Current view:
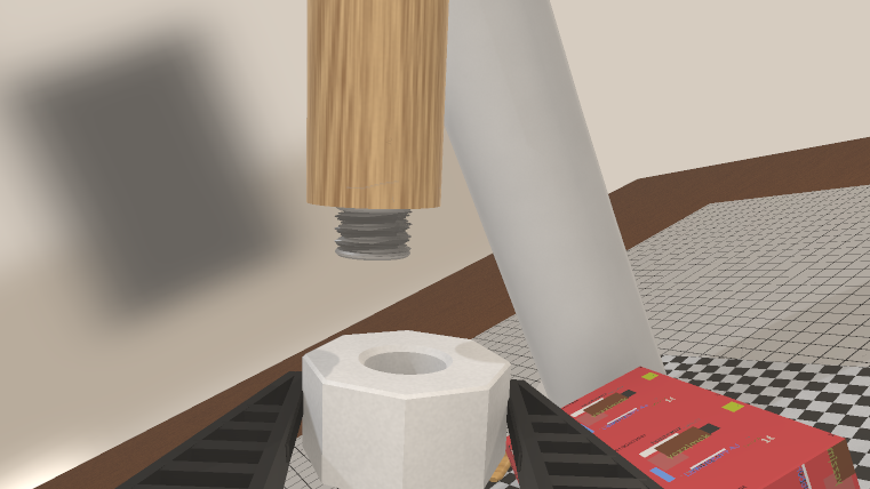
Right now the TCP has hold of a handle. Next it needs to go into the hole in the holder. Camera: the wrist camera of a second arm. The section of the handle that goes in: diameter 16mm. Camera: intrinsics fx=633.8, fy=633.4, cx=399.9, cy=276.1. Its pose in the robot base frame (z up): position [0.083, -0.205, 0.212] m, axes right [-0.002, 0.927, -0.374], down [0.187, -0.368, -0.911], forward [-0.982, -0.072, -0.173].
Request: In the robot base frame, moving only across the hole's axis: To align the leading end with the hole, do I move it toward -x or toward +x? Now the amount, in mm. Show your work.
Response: Move to the right ≈ 7.3 mm, along [-0.01, 0.92, -0.40]
Move further from the camera ≈ -6.5 mm, along [-1.00, -0.01, 0.01]
x: 7.3 × -0.01 + -6.5 × -1.0 = 6.4 mm
Final answer: +x, 6.4 mm
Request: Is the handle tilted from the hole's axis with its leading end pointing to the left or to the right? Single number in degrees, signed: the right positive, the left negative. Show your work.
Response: Leading end at (372, 254)
30 mm back along its center line: (376, 103)
If it were straight, that would be at (376, 103)
The difference has a component of 0.0 px to the right
At about 5.1 px/mm, that's 0.0 / 5.1 = 0.0 mm
Its tail end leans asin(0.0 / 30) = 0° that way
Final answer: 0
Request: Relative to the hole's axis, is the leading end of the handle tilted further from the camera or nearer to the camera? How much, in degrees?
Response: 0°
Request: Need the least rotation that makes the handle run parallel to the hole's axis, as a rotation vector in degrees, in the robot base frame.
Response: [0, 0, 0]
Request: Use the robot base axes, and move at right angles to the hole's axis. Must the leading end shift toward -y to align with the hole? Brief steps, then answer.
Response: Move to the right ≈ 7.3 mm, along [-0.01, 0.92, -0.40]
Move further from the camera ≈ -6.5 mm, along [-1.00, -0.01, 0.01]
y: 7.3 × 0.92 + -6.5 × -0.01 = 6.8 mm
Final answer: no
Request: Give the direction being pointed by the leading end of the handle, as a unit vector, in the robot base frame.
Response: [0.00, -0.40, -0.92]
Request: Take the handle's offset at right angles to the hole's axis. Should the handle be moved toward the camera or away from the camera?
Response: toward the camera
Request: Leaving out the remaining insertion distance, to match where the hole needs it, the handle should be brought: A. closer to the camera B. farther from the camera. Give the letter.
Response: A
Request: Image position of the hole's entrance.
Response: (405, 358)
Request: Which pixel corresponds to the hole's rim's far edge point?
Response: (404, 346)
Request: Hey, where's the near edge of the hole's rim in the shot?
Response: (406, 372)
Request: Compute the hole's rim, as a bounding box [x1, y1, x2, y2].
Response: [364, 346, 446, 372]
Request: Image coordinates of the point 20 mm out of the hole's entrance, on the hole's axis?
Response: (408, 260)
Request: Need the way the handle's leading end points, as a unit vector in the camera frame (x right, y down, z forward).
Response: [-0.03, 0.98, 0.19]
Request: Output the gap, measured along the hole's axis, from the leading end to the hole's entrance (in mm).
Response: 19.9 mm
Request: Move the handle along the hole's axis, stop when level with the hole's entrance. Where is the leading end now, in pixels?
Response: (370, 347)
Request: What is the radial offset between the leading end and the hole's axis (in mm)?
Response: 9.8 mm
